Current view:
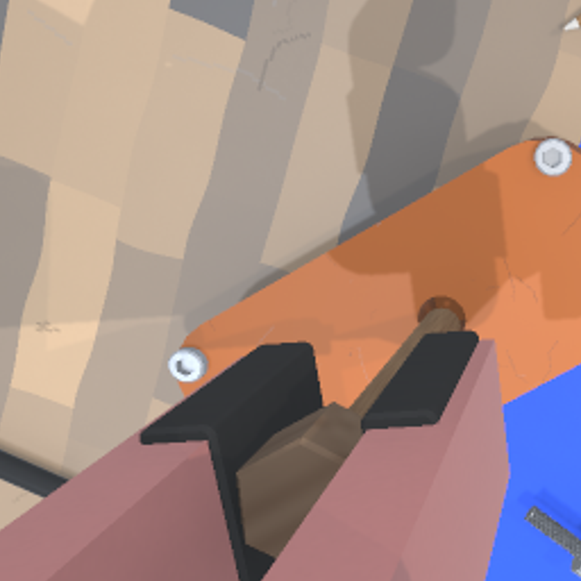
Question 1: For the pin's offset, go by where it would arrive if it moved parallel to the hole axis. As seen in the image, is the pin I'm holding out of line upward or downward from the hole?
downward
